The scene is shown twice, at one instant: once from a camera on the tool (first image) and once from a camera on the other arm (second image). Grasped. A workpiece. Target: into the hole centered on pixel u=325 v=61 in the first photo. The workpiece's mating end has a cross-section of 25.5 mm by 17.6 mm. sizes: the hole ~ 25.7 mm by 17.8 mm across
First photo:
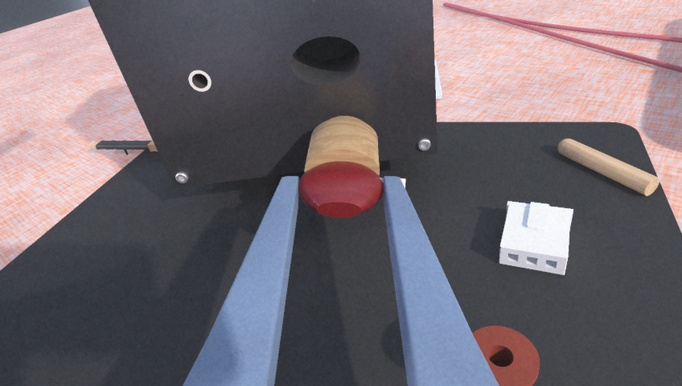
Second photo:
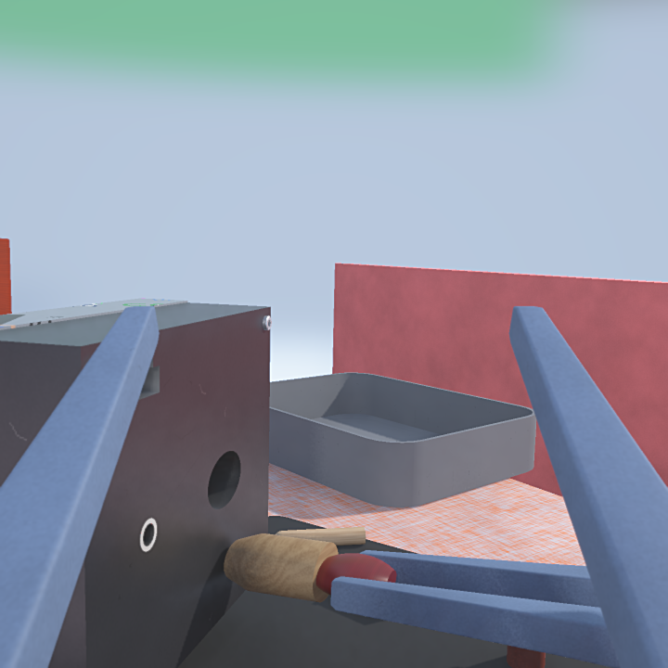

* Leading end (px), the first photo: (344, 130)
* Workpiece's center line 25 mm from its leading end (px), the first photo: (342, 162)
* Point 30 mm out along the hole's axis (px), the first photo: (323, 94)
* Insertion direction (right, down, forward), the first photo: [0.00, -0.59, 0.81]
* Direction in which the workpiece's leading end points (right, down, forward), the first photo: [0.04, -0.57, 0.82]
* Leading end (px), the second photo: (236, 558)
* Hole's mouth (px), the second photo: (225, 479)
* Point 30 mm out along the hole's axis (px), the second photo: (314, 490)
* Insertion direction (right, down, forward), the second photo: [-0.96, -0.06, 0.27]
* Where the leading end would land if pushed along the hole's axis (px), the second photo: (228, 557)
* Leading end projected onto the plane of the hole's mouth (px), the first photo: (344, 126)
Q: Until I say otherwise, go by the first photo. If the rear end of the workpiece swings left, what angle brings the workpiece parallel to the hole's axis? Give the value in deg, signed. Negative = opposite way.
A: -3
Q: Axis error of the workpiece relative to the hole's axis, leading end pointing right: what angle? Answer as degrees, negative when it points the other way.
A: 3
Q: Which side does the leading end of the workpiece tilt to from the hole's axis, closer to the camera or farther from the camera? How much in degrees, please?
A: 1° farther
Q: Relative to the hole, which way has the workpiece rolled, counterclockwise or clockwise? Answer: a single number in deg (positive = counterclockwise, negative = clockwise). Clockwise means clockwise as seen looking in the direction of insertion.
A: -9
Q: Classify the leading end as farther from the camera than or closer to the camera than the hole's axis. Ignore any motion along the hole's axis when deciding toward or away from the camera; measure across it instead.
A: Farther
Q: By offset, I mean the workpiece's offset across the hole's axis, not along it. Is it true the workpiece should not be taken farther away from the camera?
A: Yes
